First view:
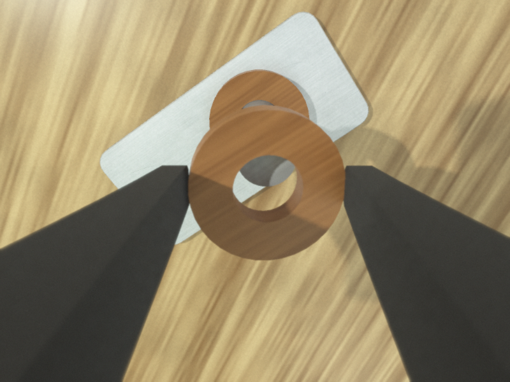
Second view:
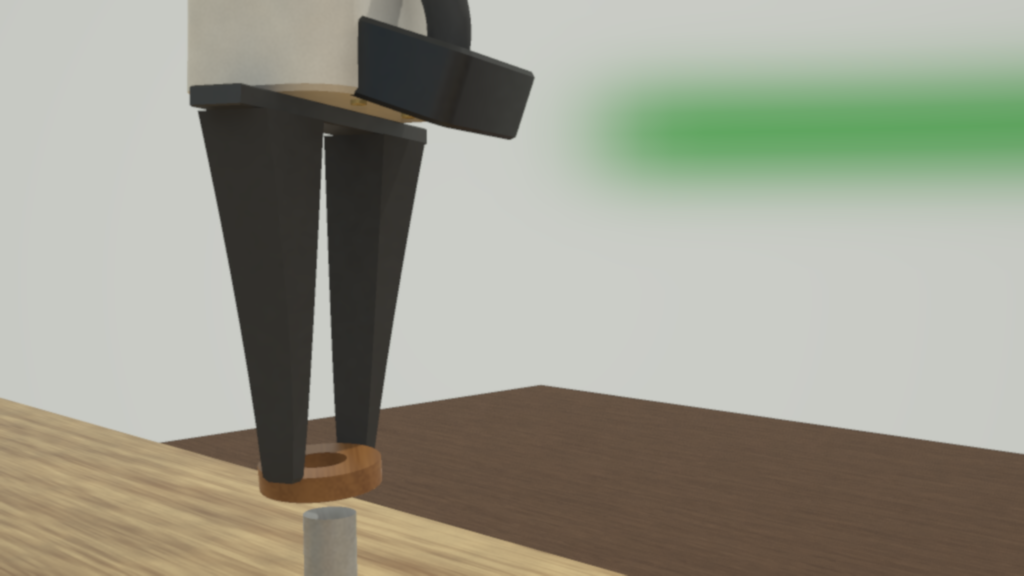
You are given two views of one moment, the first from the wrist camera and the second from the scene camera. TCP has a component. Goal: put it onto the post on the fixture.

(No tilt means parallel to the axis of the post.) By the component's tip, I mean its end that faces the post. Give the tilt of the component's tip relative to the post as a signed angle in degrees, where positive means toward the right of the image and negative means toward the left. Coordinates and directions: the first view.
-5°
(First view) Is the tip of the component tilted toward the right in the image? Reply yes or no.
no
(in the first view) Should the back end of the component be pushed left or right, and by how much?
Left, 5°
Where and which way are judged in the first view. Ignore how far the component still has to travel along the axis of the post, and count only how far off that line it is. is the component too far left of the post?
yes
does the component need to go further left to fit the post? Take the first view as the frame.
no
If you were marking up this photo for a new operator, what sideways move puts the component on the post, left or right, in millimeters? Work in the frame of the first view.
Right, 1.7 mm
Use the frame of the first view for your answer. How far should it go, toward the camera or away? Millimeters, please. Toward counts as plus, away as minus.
+3.3 mm
